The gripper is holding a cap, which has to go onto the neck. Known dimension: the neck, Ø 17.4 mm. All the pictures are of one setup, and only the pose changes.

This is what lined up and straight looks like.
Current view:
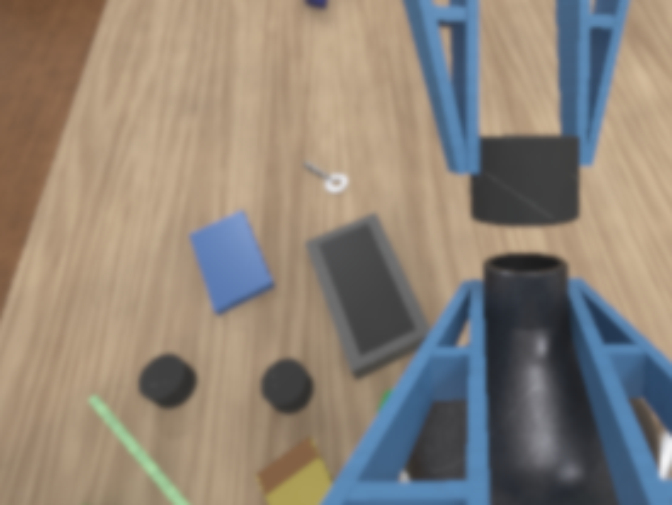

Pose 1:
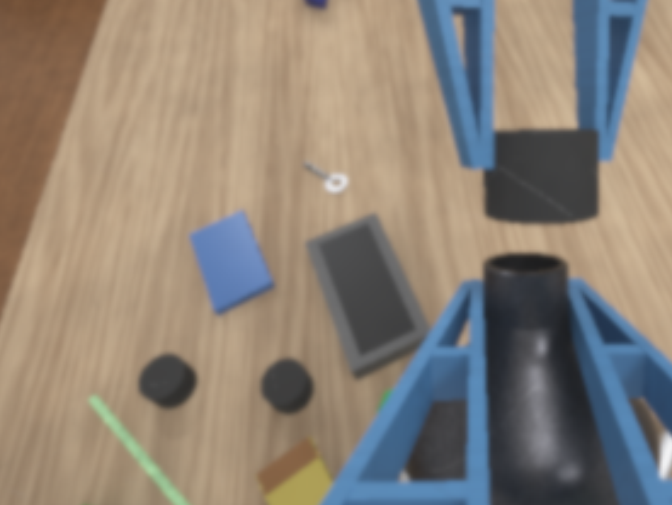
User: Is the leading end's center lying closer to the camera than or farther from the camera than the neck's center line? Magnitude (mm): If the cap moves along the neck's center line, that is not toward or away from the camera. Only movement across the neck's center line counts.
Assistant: closer, 5 mm
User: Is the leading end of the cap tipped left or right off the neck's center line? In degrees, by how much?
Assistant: 0.0°
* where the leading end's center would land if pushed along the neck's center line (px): (541, 268)
